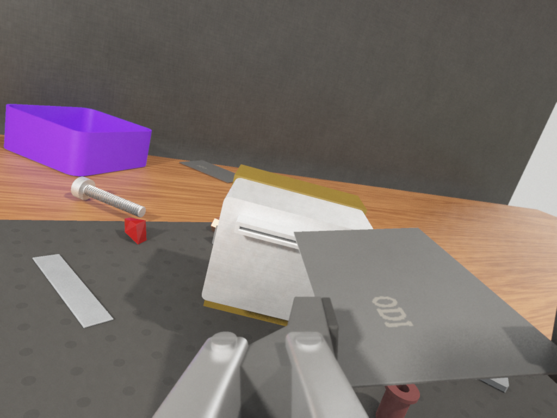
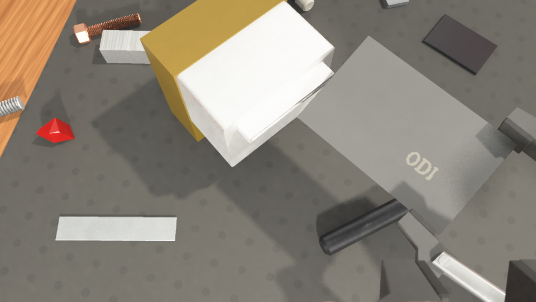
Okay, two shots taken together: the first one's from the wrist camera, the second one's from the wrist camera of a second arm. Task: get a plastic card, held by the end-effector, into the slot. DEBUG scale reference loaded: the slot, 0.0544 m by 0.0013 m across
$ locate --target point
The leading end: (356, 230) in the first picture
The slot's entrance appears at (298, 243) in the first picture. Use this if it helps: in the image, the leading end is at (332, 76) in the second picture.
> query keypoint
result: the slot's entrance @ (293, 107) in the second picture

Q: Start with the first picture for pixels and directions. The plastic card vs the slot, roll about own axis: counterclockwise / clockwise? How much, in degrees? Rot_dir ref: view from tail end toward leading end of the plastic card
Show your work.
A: Across its leading end, its midline runs from (296, 232) to (414, 228)
Matched to the slot, that would run from (299, 217) to (410, 242)
So it's rolled about 15° counterclockwise
Final answer: counterclockwise, 15°
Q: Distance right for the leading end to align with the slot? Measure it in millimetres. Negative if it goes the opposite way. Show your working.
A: Leading end at (356, 230), slot at (298, 243)
Gap along the axis ≈ 4.5 mm
Pushed straight in, it lands at (354, 226)
Its miss has a component of 58.2 px right
Scale that way ≈ 2.28 px/mm
Offset = 58.2 / 2.28 = 25.5 mm
Final answer: -25.5
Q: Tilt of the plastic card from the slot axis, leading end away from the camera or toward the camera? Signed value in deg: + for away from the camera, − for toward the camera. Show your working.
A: If it were straight, the plastic card would be seen about 23° from end-on
It's seen about 27° from end-on
Its tail end leans 27 - 23 = 4° away from the camera, so its leading end points toward the camera
Final answer: -4
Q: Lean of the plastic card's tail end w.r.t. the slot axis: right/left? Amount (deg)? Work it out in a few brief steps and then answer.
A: Leading end at (356, 230)
50 mm back along its center line: (402, 291)
If it were straight, that would be at (384, 289)
The difference has a component of 16.7 px right
At about 3.37 px/mm, that's 16.7 / 3.37 = 5.0 mm
Its tail end leans asin(5.0 / 50) = 6° that way, so its leading end points left
Final answer: right, 6°
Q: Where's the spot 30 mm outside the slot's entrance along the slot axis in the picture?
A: (301, 274)
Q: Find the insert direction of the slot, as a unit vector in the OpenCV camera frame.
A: [0.02, -0.30, 0.95]
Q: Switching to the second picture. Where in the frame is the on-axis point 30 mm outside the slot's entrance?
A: (333, 148)
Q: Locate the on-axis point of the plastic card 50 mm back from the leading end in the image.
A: (413, 139)
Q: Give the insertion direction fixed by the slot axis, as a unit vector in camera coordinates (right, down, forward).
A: [-0.65, -0.71, 0.27]
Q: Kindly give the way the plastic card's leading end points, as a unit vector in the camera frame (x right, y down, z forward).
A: [-0.73, -0.64, 0.25]
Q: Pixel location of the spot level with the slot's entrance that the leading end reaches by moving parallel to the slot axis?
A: (326, 70)
